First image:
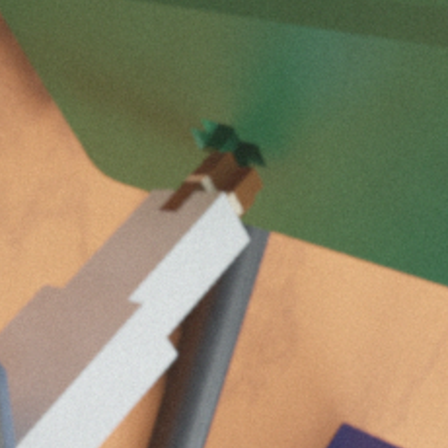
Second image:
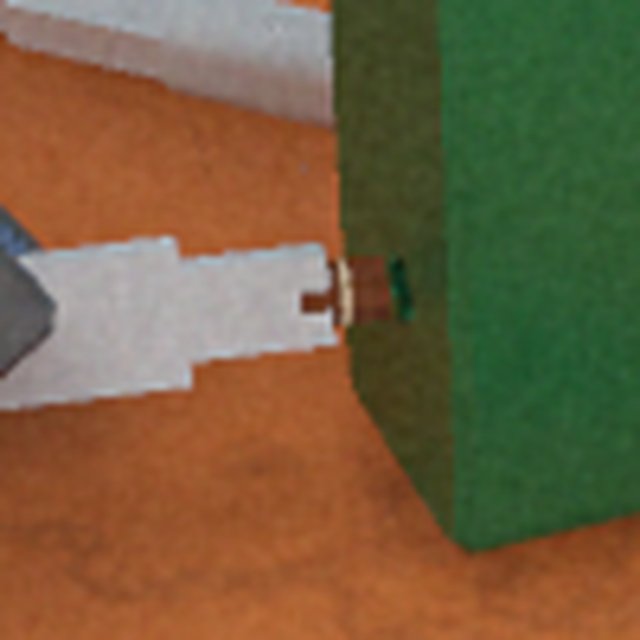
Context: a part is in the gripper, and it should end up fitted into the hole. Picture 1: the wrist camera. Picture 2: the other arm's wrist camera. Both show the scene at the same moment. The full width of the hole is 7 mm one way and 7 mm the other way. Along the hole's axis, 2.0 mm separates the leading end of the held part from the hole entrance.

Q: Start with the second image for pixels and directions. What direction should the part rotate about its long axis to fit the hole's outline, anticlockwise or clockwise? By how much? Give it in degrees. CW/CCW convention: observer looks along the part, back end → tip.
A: 17 degrees clockwise

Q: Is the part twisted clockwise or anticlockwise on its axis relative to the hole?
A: Anticlockwise
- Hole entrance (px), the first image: (227, 147)
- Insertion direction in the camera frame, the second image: [0.94, -0.23, 0.25]

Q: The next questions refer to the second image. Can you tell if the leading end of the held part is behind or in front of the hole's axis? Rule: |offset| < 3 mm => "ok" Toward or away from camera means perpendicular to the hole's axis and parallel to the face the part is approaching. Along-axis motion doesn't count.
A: ok

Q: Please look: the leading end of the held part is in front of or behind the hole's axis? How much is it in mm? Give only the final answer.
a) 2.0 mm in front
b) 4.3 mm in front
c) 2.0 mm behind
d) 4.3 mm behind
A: a
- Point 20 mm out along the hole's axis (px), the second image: (209, 330)
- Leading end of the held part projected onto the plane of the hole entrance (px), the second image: (404, 282)
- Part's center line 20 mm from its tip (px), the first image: (108, 315)

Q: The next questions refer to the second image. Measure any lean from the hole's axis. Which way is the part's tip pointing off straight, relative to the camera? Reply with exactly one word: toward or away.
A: toward

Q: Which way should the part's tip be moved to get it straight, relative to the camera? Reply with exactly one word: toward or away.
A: away

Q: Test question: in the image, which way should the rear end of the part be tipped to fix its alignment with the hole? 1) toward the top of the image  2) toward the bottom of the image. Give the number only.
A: 2

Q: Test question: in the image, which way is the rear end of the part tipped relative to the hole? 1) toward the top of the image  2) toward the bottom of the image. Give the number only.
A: 1
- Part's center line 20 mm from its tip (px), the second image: (185, 310)

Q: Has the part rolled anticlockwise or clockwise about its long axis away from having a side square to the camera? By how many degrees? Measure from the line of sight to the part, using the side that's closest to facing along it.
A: Can't tell exactly from this view: probably between 40 degrees clockwise and 8 degrees anticlockwise. I'd look again from closer, or from another side.
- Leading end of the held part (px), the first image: (234, 175)
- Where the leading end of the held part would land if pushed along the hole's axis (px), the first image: (245, 159)
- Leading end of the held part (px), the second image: (385, 286)
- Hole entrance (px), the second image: (400, 289)

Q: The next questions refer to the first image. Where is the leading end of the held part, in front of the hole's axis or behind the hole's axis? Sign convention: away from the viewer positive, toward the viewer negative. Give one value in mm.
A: 0.3

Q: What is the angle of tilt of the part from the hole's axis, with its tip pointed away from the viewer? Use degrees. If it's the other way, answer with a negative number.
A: 9

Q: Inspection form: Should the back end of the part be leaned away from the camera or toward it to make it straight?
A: The back end should be leaned 9° away from the camera.
